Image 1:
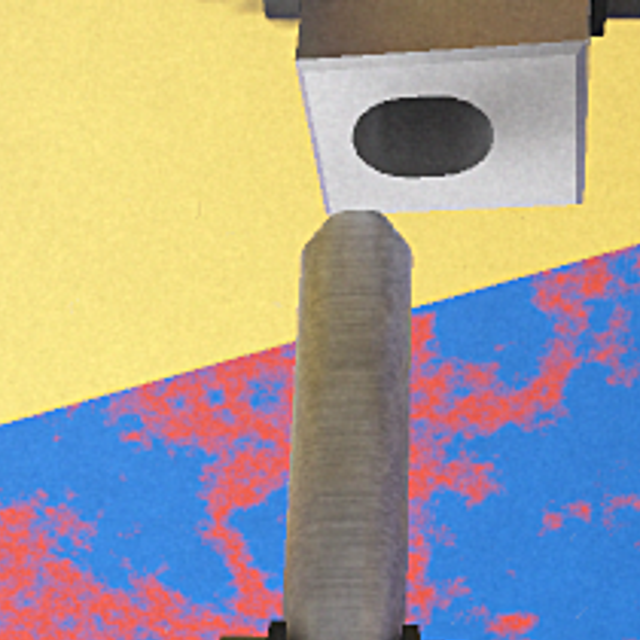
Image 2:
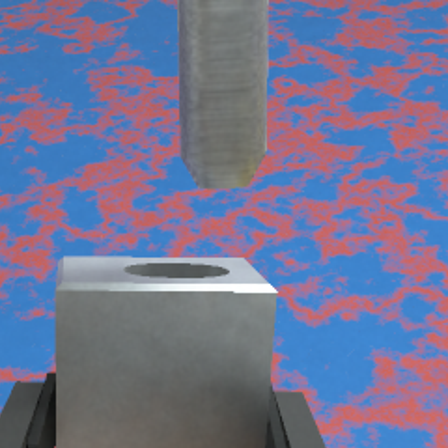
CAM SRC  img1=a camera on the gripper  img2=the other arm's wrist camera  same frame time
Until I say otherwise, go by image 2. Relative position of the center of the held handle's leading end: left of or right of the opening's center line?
Right

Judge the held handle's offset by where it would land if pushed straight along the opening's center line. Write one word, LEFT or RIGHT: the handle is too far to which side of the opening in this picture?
RIGHT

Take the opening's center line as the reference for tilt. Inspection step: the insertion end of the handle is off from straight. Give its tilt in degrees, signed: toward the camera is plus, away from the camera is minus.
-3°

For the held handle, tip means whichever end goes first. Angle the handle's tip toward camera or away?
toward

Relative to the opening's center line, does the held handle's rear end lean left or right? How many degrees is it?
Left, 3°

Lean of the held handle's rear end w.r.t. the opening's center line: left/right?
Left

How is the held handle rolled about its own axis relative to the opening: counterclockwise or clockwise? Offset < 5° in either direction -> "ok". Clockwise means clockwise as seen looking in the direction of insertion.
ok
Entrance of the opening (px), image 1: [422, 138]
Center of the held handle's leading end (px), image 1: [357, 227]
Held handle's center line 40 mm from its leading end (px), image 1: [345, 565]
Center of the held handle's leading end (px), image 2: [223, 185]
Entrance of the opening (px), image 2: [176, 270]
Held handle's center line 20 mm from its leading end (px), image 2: [222, 22]
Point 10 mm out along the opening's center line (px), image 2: [179, 195]
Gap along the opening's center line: 11.3 mm
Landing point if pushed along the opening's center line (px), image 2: [218, 270]
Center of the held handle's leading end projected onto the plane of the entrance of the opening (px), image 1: [366, 140]
